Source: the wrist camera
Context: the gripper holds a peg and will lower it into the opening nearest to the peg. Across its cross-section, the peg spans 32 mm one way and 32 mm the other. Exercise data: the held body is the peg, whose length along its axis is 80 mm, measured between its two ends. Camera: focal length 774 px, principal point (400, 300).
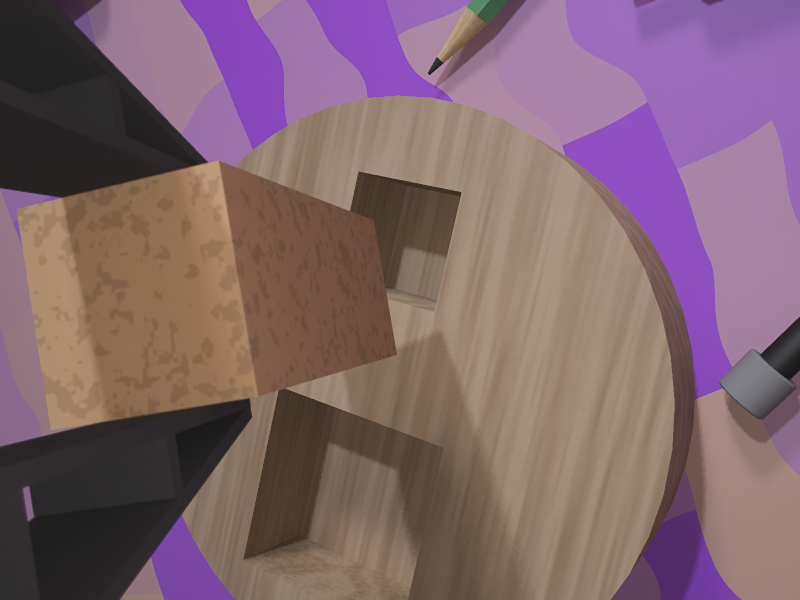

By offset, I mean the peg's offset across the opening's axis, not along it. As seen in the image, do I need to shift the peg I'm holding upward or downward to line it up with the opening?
upward

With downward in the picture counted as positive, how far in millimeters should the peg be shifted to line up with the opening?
-17.1 mm

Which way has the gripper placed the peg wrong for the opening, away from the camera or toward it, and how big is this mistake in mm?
Toward the camera, 3.8 mm.

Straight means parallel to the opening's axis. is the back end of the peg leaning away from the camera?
no

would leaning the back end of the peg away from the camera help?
yes

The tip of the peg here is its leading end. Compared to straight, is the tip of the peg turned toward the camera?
No

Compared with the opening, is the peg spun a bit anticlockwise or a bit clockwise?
anticlockwise

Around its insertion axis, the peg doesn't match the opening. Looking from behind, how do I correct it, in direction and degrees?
Clockwise by 24°

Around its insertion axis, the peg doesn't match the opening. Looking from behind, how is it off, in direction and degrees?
Counter-clockwise by 24°
